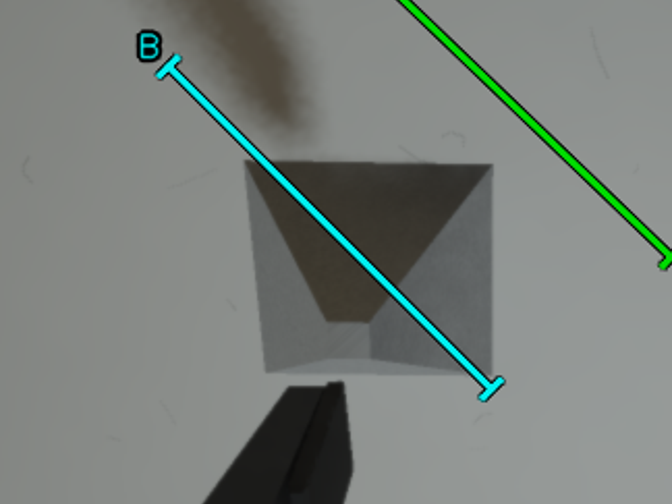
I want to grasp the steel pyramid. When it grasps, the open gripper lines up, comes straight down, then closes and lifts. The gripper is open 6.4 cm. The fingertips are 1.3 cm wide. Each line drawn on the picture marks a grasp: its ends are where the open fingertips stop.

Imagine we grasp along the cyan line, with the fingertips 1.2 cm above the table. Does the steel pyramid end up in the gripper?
No
